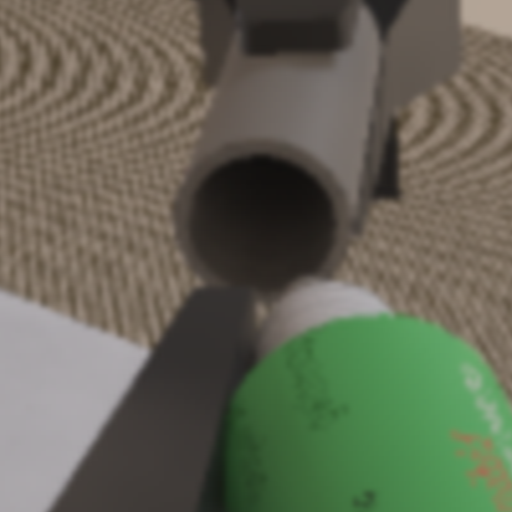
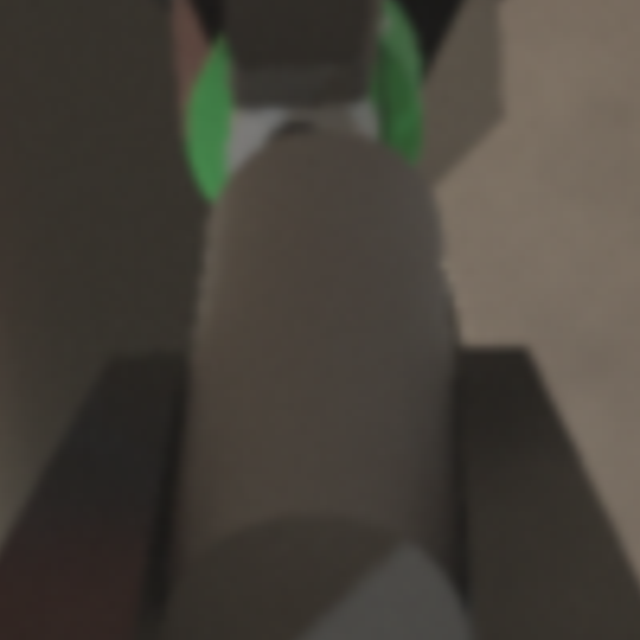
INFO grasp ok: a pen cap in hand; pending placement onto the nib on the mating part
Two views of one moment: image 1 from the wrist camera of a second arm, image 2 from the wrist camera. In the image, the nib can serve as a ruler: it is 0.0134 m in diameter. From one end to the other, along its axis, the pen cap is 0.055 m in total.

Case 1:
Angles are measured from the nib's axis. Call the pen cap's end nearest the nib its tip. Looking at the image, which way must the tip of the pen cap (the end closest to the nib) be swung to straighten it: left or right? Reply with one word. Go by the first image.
right

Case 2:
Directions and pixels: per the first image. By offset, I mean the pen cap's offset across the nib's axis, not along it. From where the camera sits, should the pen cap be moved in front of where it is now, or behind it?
in front

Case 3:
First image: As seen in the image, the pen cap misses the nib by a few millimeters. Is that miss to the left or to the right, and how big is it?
To the left, 1.2 mm

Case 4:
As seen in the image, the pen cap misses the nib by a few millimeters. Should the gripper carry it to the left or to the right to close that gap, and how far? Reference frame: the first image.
To the right, 1.2 mm

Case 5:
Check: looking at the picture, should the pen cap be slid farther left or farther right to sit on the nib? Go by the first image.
Farther right
